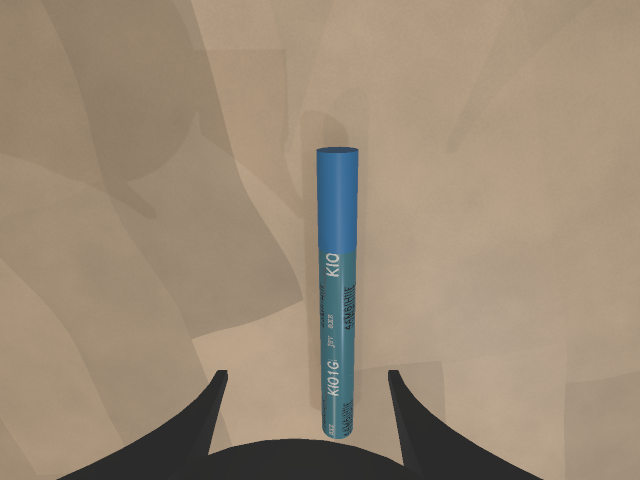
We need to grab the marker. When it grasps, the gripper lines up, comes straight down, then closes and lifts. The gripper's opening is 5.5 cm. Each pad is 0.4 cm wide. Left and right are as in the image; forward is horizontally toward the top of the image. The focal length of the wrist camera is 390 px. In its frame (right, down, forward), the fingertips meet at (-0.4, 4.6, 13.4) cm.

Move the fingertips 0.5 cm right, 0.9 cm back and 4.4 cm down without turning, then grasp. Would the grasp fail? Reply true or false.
false

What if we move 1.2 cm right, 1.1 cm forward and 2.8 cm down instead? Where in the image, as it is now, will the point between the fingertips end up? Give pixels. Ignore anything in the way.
(340, 304)

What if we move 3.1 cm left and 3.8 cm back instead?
(226, 453)
